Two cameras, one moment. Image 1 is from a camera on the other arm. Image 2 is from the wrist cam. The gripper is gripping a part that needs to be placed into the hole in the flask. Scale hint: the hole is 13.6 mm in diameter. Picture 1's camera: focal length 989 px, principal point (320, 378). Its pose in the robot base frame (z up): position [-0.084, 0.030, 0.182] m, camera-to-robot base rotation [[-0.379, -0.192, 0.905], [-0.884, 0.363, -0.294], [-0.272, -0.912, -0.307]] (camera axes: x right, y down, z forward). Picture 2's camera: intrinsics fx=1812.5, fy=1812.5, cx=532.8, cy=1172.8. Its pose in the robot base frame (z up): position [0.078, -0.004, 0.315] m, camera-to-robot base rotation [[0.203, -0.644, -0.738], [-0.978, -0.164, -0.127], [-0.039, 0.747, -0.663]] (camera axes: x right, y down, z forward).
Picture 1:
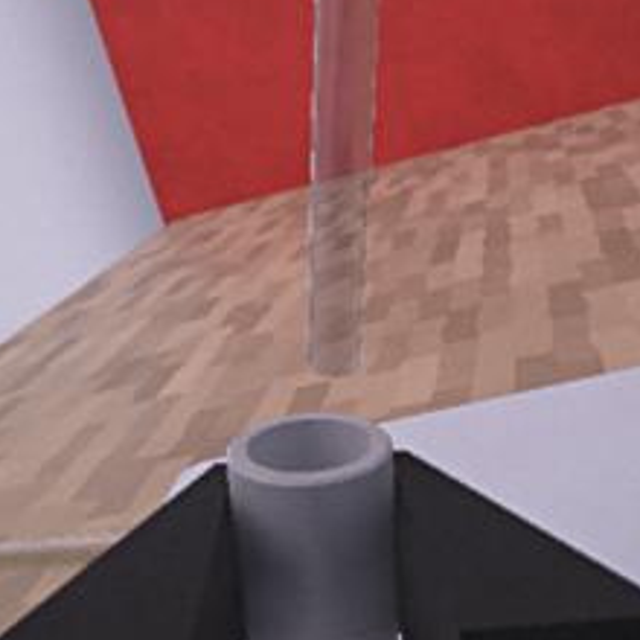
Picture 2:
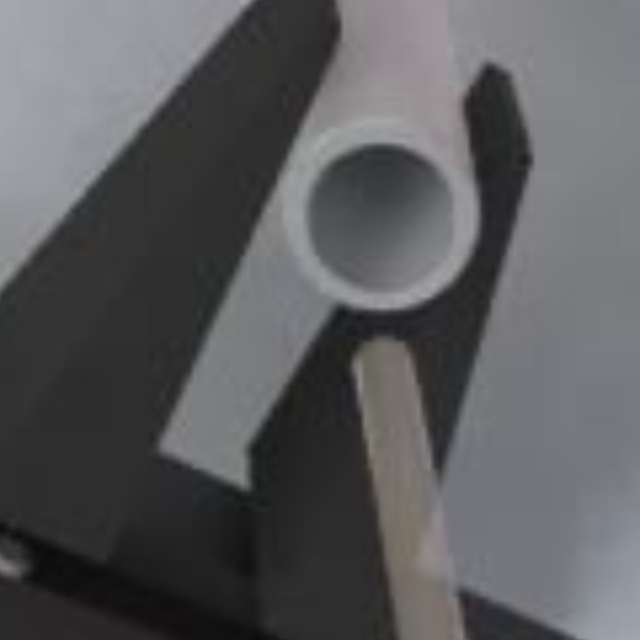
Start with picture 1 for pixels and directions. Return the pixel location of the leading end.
(333, 366)

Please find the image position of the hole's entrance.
(309, 444)

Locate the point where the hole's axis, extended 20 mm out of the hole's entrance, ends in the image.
(295, 260)

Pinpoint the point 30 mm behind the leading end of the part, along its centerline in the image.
(345, 37)

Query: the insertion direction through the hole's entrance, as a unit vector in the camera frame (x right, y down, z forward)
[0.06, 0.93, 0.36]

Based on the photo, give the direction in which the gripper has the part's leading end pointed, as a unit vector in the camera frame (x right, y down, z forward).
[-0.03, 0.92, 0.40]

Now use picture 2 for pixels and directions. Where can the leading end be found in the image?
(383, 364)

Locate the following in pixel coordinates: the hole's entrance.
(382, 220)

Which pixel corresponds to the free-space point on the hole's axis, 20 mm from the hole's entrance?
(398, 352)

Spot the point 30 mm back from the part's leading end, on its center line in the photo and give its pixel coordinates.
(427, 611)

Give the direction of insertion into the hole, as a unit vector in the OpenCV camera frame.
[-0.11, -0.84, 0.54]

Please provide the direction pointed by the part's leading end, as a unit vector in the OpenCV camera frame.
[-0.16, -0.88, 0.45]

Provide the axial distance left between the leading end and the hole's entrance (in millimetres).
10.9 mm

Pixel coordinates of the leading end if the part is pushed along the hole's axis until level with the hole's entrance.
(375, 294)

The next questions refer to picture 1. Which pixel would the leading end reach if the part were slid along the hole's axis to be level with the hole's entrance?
(340, 468)

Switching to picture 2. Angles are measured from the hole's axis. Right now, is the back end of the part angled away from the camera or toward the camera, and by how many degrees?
Away from the camera, 5.4 degrees

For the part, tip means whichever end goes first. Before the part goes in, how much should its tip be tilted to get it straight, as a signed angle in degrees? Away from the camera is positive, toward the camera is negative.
+5.4°

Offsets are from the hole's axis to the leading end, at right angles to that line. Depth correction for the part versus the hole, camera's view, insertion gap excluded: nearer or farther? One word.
nearer

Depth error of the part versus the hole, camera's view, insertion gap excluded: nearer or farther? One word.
farther

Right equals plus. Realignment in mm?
1.3 mm

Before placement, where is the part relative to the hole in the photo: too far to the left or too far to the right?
It's too far to the left.
